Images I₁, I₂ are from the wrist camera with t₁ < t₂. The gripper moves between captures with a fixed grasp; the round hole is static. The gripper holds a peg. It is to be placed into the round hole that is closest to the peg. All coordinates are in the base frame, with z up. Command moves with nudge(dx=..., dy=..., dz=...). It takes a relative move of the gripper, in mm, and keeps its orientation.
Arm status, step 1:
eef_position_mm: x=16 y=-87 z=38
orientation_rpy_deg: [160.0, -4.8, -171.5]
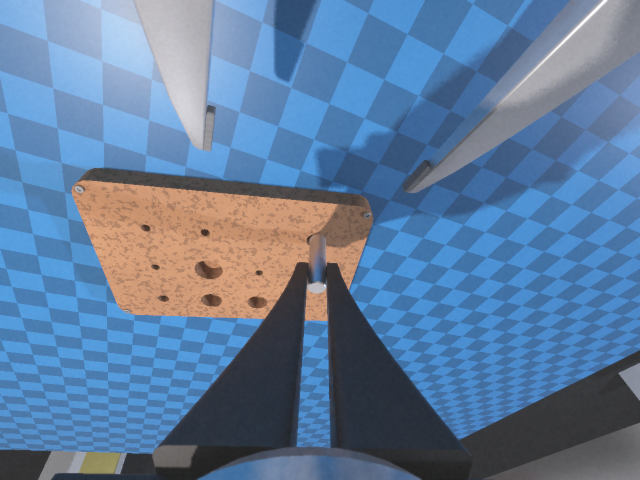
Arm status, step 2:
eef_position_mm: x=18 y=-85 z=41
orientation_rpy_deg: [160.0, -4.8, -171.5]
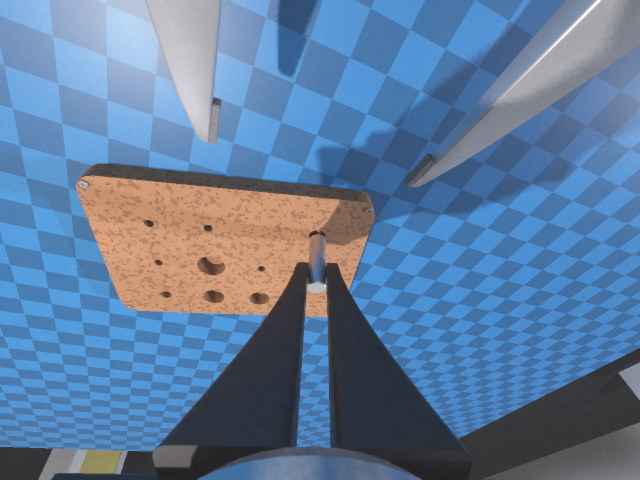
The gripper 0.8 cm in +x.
nudge(dx=8, dy=0, dz=0)

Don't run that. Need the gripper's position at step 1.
x=16 y=-87 z=38
